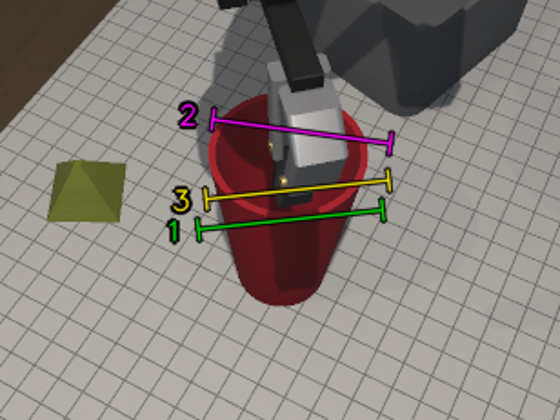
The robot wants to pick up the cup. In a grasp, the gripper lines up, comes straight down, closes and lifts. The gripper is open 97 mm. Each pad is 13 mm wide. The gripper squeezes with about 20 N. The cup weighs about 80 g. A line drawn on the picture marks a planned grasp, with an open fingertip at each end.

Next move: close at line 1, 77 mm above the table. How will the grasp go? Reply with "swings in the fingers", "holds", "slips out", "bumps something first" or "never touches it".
holds
